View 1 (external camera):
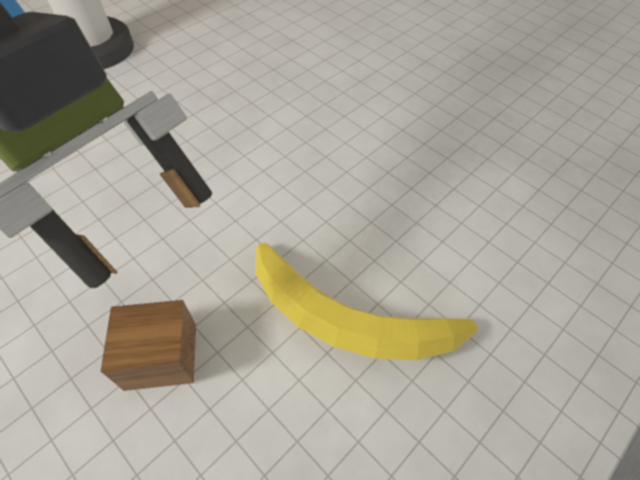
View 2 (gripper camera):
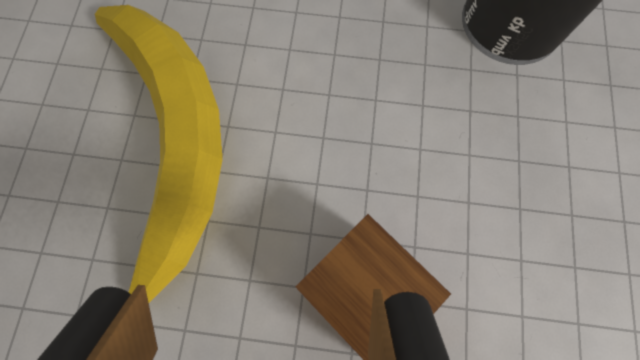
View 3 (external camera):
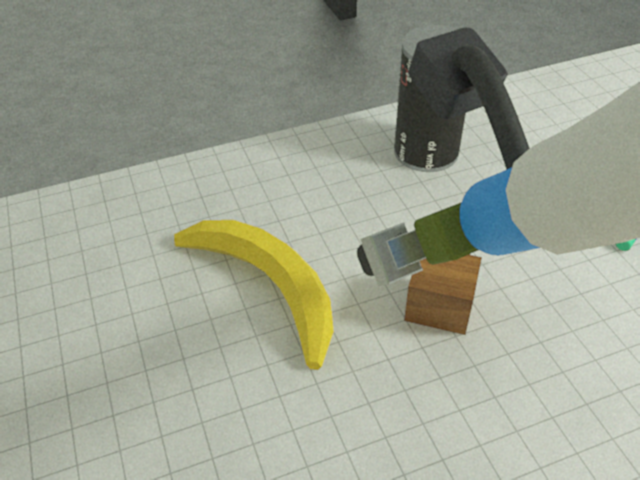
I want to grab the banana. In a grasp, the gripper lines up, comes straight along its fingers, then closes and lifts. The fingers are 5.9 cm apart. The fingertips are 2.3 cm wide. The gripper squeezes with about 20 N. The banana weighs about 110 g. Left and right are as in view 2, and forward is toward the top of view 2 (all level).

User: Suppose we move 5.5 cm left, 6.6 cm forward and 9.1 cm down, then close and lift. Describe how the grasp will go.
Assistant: It's held firmly, and lifts cleanly.

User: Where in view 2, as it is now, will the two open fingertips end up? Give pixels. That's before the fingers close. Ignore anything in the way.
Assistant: [135, 179] and [243, 180]

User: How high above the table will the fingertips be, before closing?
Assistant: 1.3 cm
